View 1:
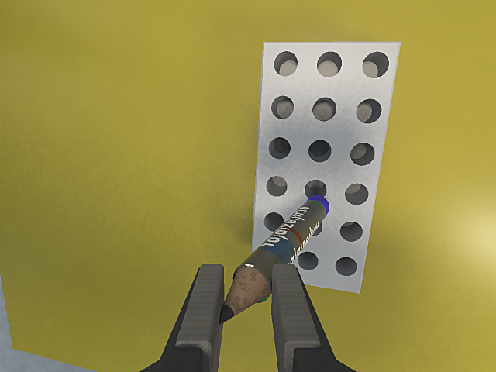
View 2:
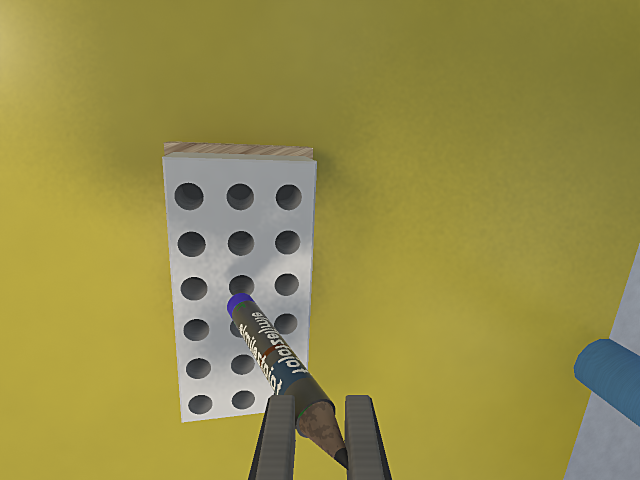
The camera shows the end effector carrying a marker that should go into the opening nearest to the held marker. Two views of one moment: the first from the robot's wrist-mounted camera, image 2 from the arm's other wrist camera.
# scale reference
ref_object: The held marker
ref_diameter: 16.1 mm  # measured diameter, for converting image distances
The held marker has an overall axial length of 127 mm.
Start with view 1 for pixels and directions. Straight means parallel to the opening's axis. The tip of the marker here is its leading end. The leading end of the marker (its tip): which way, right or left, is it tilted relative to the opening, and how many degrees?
Right, 15°
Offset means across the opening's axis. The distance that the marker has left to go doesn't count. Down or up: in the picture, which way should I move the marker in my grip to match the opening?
up
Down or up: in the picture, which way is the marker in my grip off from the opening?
down
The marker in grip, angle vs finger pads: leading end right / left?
right
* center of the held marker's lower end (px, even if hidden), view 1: (318, 206)
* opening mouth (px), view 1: (315, 190)
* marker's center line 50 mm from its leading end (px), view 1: (295, 232)
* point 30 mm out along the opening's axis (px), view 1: (315, 200)
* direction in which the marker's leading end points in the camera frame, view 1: [0.45, -0.22, 0.86]
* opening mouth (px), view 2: (241, 286)
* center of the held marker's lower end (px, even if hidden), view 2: (239, 304)
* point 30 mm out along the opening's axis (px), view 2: (242, 306)
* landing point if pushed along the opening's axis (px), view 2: (239, 283)
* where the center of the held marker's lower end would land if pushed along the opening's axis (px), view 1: (317, 193)
